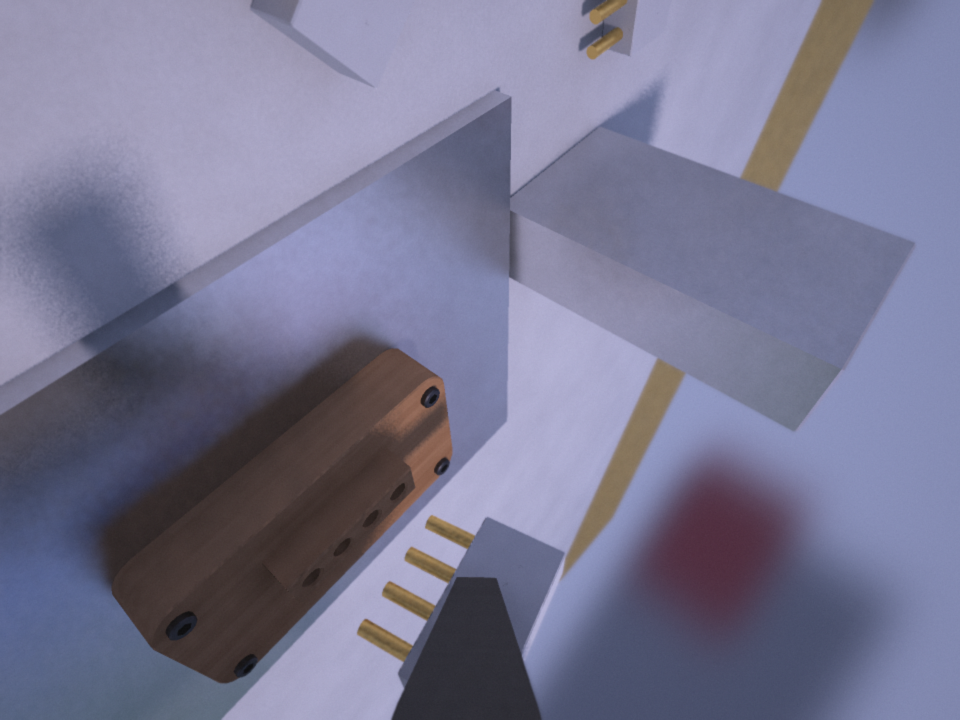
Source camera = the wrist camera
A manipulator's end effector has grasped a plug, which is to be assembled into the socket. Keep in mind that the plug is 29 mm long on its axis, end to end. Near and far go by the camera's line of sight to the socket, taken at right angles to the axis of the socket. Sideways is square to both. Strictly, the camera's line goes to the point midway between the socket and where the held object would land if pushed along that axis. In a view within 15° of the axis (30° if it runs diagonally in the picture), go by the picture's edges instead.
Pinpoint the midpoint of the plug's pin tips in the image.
x=397, y=570
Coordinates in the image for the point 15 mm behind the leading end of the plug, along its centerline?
x=463, y=605
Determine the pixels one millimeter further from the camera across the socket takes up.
2.0
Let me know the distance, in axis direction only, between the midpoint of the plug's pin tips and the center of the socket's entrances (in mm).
11.9
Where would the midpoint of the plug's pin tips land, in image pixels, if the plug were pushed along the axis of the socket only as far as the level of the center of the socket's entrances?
x=357, y=534
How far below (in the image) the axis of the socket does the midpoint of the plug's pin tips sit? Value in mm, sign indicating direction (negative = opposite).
+0.1
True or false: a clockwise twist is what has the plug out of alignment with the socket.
True
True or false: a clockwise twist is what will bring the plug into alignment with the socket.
False
